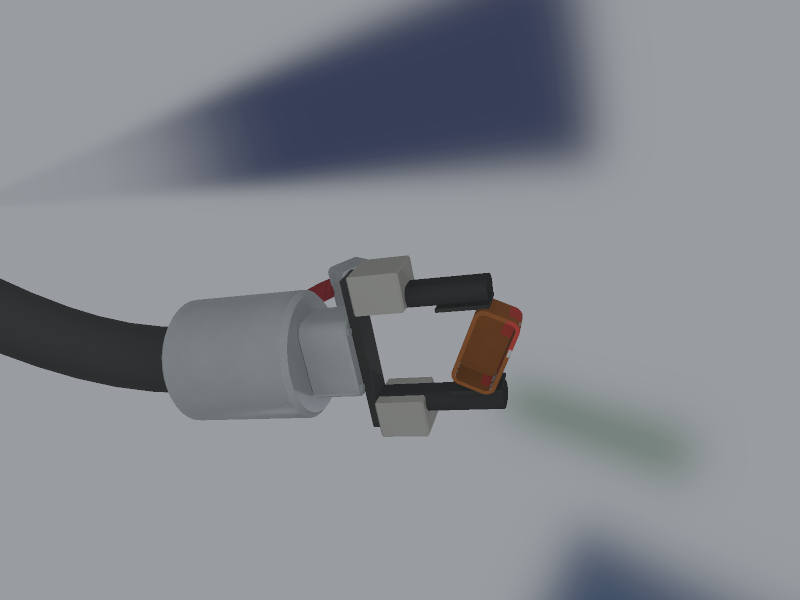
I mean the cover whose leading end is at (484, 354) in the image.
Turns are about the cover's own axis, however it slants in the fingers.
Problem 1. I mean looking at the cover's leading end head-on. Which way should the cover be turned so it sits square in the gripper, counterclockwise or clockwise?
counterclockwise
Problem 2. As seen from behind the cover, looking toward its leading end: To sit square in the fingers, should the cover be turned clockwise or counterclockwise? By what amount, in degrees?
clockwise, 28 degrees
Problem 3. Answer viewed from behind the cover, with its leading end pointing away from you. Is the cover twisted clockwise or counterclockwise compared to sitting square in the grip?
counterclockwise
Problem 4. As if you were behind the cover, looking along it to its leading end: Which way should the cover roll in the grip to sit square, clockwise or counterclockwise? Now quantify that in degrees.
clockwise, 28 degrees
